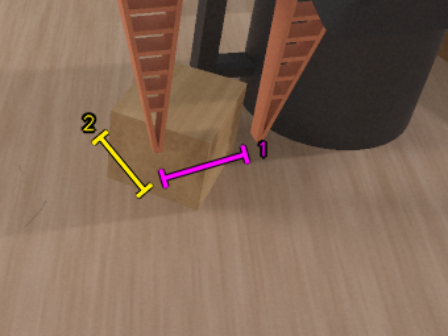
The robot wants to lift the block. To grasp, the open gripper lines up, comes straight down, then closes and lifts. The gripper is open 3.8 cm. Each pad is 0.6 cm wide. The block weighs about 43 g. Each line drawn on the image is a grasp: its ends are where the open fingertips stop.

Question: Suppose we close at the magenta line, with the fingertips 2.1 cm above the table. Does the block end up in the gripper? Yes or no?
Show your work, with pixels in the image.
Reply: Open fingertips: (163, 178) and (245, 154)
Way in: clear.
The fingers overlap it by 1.6 cm from their tips.
They meet a corner or a slope.
That's too steep for friction to hold.
Answer: No
